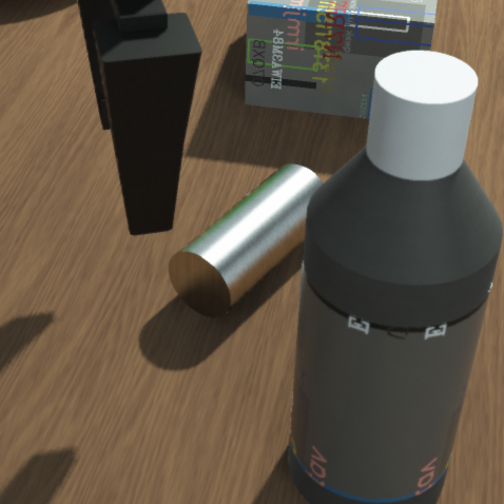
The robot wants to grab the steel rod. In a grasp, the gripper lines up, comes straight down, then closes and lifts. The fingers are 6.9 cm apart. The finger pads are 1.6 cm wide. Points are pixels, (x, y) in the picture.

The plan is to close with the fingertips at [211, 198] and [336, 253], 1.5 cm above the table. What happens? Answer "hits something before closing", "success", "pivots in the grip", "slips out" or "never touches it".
success
